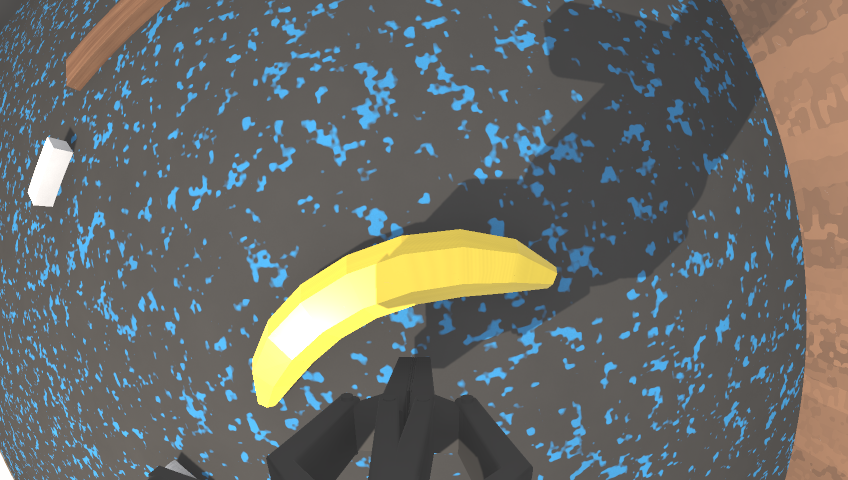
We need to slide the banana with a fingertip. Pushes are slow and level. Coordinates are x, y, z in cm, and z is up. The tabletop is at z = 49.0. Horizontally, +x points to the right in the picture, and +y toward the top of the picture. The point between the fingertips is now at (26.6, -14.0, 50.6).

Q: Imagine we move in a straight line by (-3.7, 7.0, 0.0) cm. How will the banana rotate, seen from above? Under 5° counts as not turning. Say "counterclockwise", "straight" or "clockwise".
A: counterclockwise

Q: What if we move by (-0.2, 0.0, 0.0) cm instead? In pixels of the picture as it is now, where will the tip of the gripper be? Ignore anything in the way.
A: (409, 373)
